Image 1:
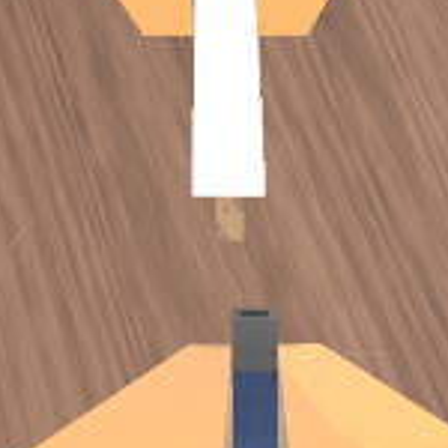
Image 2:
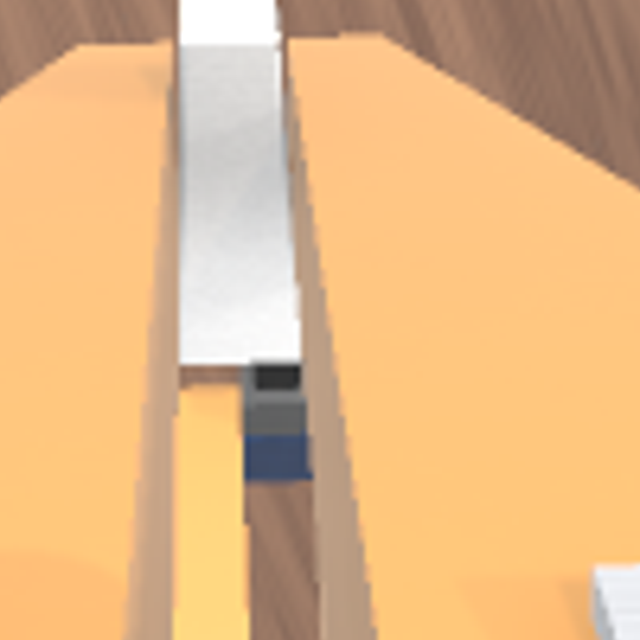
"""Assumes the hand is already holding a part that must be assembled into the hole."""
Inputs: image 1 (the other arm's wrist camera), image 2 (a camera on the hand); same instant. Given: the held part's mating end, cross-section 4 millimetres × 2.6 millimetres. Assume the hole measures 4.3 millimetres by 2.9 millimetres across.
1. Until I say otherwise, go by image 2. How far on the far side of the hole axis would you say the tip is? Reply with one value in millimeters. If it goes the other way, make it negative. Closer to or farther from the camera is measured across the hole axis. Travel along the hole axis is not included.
-1.8

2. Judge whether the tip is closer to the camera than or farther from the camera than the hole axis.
Closer

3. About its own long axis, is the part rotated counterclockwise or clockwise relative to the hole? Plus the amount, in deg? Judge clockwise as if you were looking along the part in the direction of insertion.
Unclear from this view: probably between 19° clockwise and 17° counterclockwise. I'd look again from closer, or from another side.

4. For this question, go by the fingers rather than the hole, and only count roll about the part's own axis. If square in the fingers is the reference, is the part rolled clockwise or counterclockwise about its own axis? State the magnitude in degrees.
Unclear from this view: somewhere between 8° clockwise and 28° counterclockwise. I'd look again from closer, or from another side.

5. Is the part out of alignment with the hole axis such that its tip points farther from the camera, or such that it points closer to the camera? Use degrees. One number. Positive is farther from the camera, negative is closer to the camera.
2
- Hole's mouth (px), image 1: (254,313)
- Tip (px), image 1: (230,238)
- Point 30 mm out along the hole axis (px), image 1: (252,109)
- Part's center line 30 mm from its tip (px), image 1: (226,21)
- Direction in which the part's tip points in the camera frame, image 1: [0.00, 0.93, 0.36]
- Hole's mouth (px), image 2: (277,374)
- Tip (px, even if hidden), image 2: (239,345)
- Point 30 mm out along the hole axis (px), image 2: (278,238)
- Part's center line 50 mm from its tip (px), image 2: (231,89)
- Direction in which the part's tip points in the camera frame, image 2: [0.00, 0.48, 0.88]
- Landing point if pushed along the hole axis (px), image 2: (241,394)
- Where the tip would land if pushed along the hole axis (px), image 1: (231,317)
